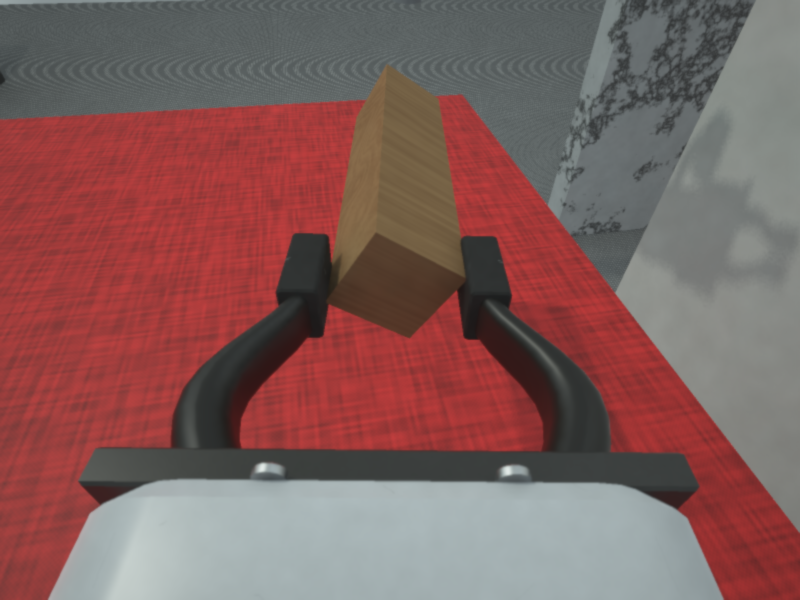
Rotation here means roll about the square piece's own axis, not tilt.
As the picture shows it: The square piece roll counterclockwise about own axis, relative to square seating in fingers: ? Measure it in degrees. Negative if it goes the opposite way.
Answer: -31
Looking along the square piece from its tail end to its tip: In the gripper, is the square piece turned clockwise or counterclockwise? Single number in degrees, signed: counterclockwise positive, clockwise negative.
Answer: -31
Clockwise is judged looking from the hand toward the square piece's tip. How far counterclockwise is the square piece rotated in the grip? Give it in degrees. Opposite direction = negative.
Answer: -31
